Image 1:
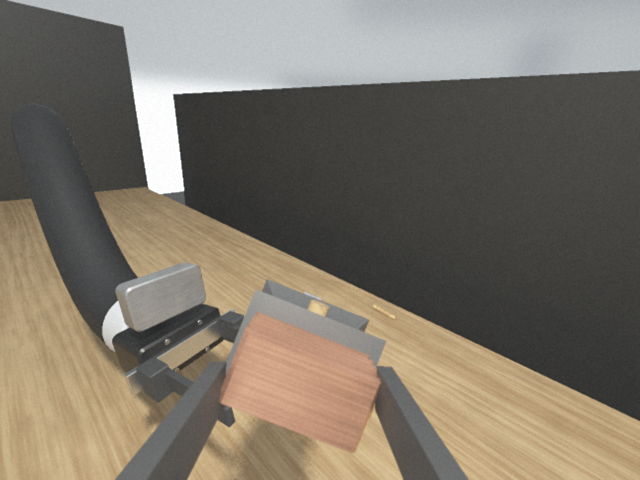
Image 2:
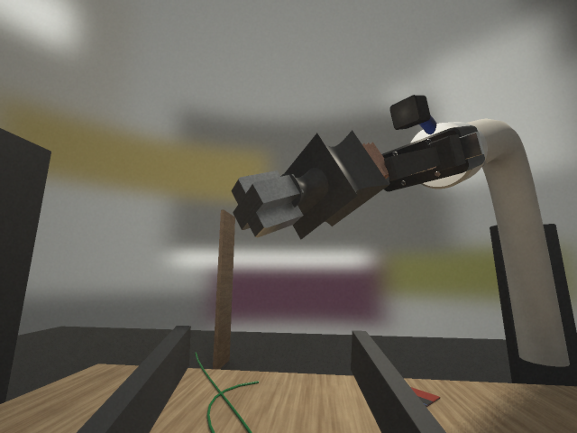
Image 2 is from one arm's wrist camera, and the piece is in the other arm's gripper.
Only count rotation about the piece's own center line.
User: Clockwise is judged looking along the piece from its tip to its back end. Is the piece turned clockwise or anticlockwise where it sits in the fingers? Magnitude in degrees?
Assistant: Anticlockwise, 20 deg
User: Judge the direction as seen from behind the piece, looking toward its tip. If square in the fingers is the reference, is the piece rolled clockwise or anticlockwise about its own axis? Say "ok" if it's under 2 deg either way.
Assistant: Clockwise
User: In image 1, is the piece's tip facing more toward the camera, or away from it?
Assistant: Away
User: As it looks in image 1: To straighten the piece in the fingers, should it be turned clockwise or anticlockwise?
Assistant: Anticlockwise
